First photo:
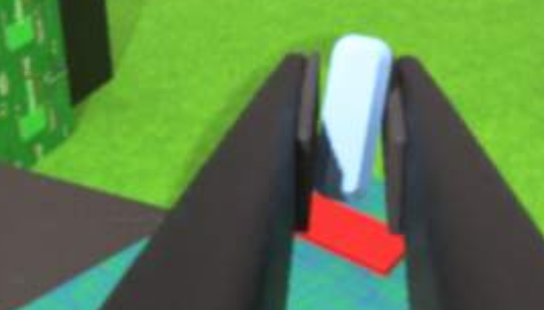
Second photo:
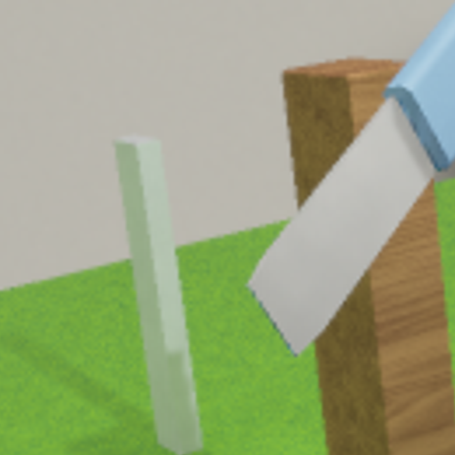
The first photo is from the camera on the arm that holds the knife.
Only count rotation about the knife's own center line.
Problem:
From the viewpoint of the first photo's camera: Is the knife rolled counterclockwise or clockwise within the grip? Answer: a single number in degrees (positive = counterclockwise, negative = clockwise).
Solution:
-8

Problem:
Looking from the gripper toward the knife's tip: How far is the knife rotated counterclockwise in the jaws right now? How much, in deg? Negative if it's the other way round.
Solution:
-8
